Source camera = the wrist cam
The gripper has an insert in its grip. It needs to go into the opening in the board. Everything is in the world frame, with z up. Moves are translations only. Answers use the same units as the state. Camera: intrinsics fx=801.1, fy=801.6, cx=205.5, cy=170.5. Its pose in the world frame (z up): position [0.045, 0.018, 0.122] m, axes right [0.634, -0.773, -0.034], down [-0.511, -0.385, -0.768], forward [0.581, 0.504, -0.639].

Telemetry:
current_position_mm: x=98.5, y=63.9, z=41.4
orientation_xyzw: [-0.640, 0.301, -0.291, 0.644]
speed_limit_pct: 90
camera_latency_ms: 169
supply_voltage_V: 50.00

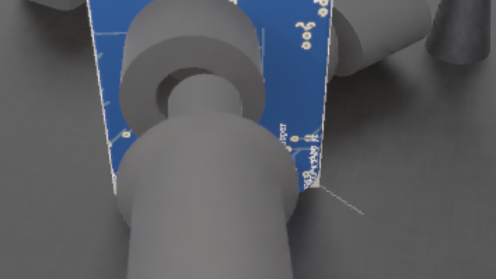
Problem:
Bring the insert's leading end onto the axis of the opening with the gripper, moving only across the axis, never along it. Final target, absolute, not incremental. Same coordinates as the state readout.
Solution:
x=97.1, y=65.6, z=37.1
